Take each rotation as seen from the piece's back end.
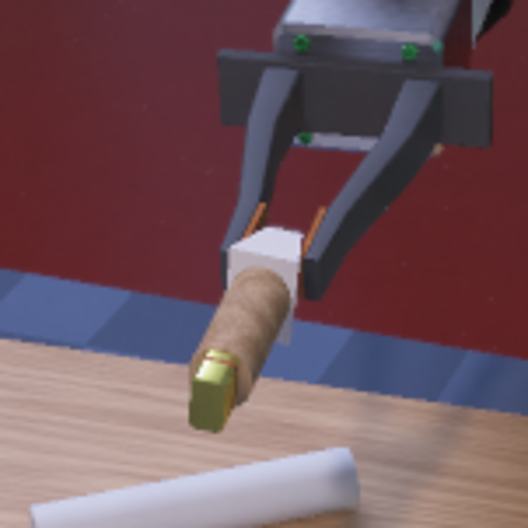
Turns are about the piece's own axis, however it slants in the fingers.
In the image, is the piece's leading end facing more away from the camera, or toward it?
Toward
